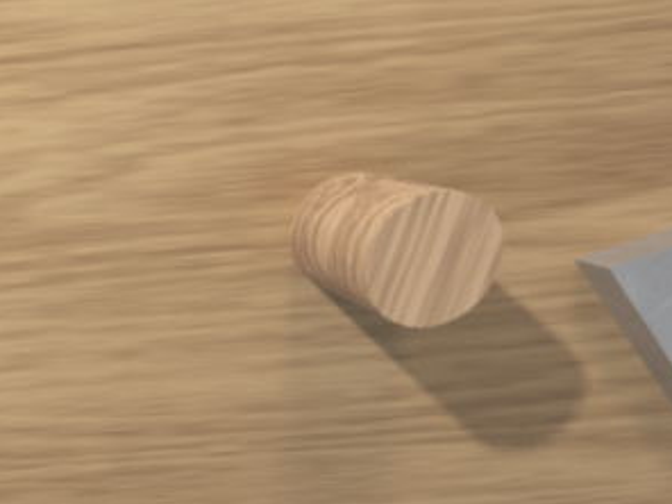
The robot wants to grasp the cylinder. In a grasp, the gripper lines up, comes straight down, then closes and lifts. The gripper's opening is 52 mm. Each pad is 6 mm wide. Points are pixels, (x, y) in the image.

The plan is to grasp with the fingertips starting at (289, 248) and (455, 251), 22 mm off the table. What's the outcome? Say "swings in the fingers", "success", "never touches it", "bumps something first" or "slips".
success
